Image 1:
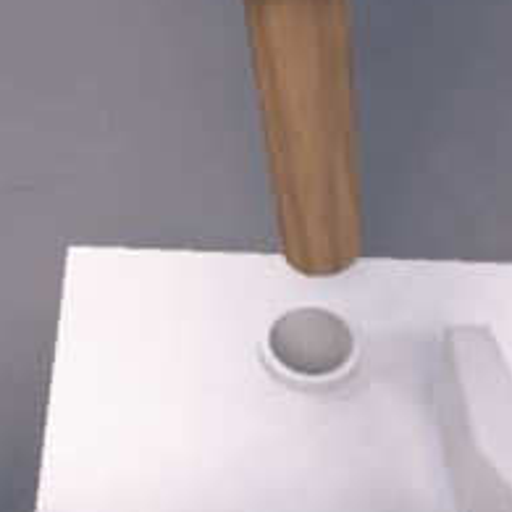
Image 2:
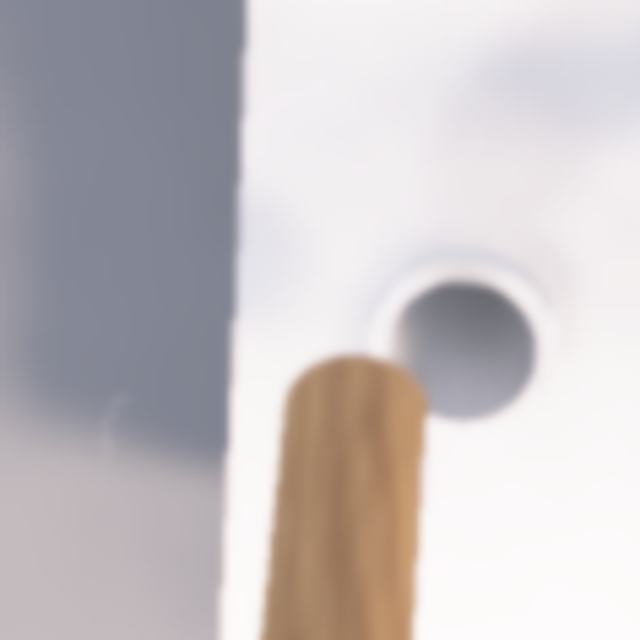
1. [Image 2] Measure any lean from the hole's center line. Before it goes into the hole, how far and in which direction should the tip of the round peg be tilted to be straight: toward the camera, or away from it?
10° away from the camera
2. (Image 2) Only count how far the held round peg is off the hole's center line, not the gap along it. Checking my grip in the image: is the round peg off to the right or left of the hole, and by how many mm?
Left, 6.9 mm
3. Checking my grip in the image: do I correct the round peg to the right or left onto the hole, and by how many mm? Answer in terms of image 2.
Right, 6.9 mm
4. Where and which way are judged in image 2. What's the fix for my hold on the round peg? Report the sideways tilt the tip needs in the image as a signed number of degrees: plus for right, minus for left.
3°
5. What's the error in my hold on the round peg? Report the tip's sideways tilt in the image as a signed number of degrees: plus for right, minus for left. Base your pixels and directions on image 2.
-3°
